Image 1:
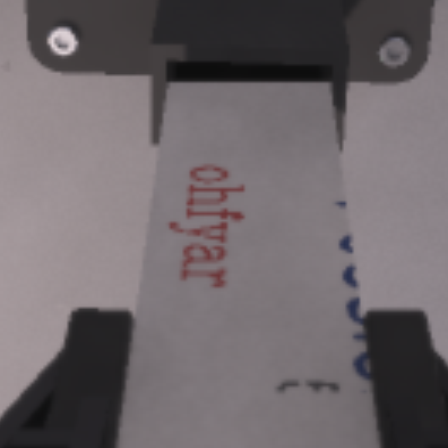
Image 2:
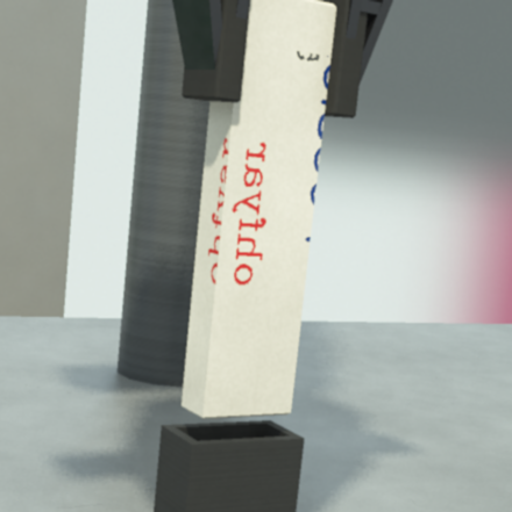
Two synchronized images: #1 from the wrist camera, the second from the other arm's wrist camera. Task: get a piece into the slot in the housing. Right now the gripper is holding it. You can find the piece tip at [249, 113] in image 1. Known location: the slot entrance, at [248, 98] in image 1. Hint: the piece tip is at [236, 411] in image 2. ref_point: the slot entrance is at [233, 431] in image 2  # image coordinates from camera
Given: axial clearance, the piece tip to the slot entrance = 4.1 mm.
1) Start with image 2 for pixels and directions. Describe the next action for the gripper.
It's lined up and straight, so guide it straight in.
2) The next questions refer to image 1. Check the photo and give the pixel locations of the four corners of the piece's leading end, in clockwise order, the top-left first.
[173, 83], [325, 84], [323, 141], [174, 141]
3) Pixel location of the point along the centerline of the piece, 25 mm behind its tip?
[248, 201]
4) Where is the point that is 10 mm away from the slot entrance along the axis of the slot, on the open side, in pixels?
[248, 130]
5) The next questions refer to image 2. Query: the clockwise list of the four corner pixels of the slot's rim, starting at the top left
[175, 427], [266, 423], [290, 435], [197, 441]
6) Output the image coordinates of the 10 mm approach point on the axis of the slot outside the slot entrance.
[238, 381]
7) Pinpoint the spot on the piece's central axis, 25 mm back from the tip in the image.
[249, 284]
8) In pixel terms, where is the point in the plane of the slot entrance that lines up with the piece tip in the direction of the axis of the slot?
[234, 432]
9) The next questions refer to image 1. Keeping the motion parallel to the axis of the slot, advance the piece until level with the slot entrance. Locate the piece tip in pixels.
[249, 100]
